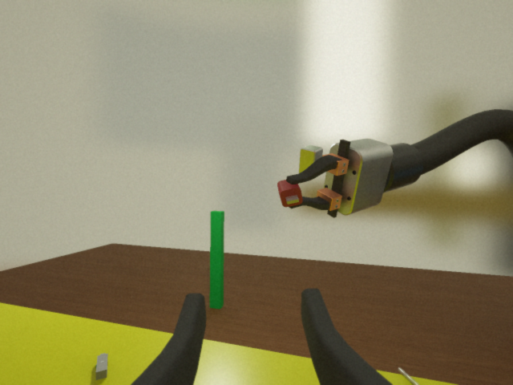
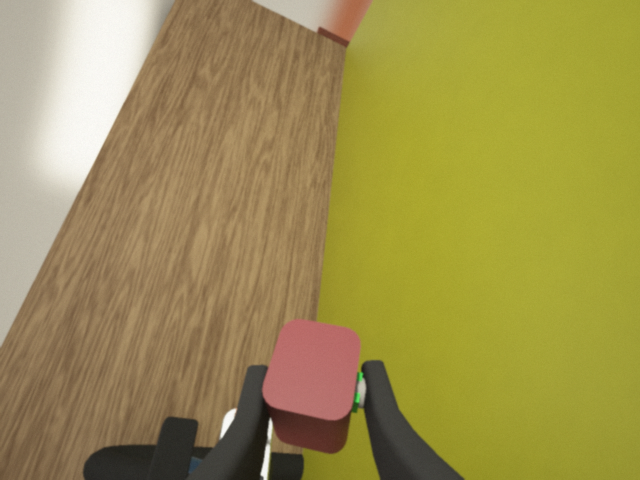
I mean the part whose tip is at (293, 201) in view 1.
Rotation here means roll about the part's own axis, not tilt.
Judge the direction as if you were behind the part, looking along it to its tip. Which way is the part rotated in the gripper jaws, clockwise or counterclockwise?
clockwise
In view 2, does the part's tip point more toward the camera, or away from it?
away
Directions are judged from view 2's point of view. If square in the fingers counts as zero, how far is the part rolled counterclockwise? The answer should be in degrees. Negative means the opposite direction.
-14
